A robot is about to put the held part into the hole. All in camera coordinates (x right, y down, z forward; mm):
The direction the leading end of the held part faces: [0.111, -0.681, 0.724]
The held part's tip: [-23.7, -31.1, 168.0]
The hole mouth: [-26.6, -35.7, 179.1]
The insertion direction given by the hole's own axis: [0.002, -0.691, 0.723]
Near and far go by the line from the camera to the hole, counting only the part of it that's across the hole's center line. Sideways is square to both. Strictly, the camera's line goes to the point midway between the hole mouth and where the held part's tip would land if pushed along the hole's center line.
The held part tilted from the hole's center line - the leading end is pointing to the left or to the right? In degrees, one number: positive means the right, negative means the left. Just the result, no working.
6

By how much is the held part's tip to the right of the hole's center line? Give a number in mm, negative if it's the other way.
1.7

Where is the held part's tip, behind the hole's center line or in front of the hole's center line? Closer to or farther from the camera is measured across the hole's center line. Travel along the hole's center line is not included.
In front
